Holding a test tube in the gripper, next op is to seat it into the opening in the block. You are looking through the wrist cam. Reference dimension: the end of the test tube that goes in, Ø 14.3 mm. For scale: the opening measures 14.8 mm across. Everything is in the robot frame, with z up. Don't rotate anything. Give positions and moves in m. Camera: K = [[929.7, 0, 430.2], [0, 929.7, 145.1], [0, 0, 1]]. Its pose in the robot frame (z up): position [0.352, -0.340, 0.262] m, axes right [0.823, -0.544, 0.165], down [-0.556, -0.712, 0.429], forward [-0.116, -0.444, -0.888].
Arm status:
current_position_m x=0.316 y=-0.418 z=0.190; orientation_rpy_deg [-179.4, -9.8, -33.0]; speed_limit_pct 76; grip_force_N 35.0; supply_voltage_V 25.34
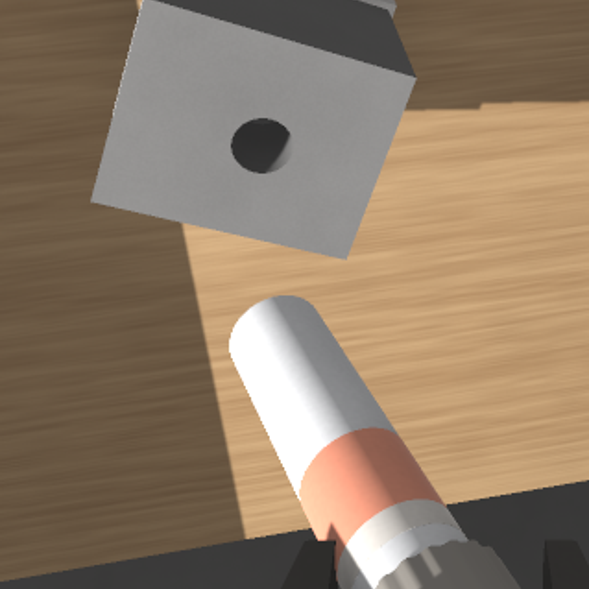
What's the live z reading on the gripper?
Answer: 0.190 m

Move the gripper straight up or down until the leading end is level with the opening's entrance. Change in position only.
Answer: x=0.000 y=0.000 z=-0.089
